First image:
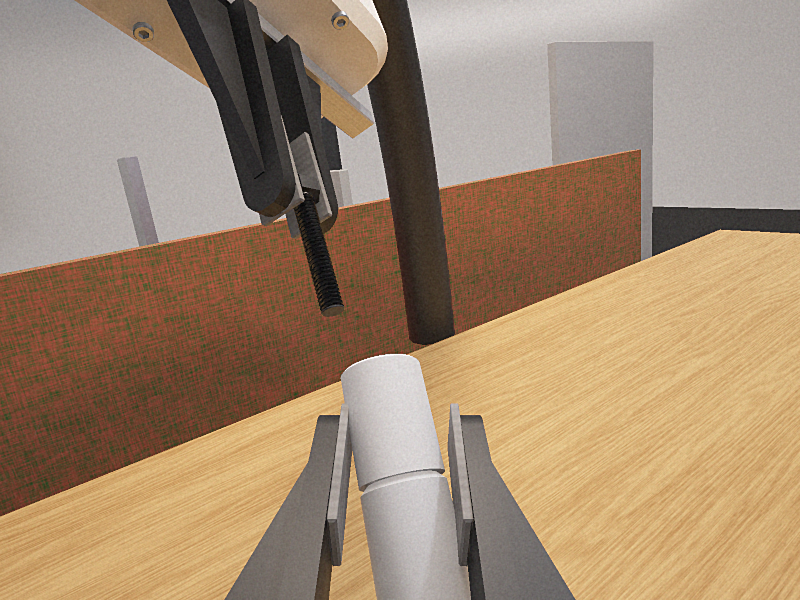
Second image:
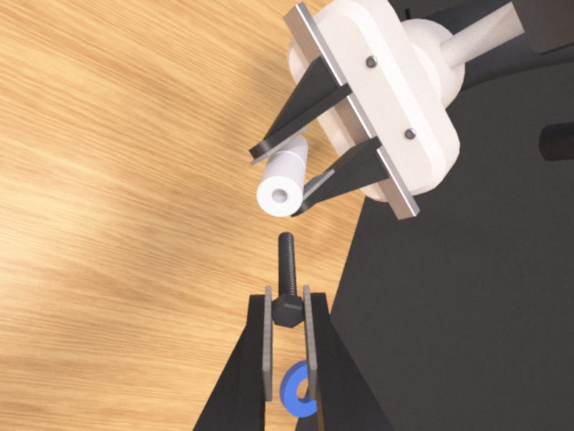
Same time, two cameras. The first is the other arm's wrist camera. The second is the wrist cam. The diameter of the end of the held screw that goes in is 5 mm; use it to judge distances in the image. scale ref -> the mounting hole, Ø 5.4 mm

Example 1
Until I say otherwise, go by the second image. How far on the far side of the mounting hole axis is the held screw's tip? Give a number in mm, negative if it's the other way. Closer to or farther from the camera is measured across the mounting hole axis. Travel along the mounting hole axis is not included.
5.4

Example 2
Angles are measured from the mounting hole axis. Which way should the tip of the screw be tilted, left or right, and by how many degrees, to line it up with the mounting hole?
Right, 7 degrees

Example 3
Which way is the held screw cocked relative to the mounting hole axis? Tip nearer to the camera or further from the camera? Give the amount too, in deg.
1 deg nearer
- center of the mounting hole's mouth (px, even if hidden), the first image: [380, 369]
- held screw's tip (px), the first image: [333, 311]
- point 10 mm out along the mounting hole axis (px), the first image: [370, 323]
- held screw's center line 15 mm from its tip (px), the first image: [316, 249]
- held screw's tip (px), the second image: [285, 237]
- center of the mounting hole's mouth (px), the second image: [279, 197]
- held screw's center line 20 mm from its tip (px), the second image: [287, 282]
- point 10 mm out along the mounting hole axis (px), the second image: [275, 213]
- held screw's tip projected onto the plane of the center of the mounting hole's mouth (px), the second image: [289, 213]
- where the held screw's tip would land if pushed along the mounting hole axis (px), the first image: [344, 377]

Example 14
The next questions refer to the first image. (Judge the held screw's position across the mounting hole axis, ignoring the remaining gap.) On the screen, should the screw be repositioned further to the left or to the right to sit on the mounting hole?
It should be repositioned further to the right.

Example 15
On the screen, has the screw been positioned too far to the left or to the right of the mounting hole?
It has been positioned too far to the left.
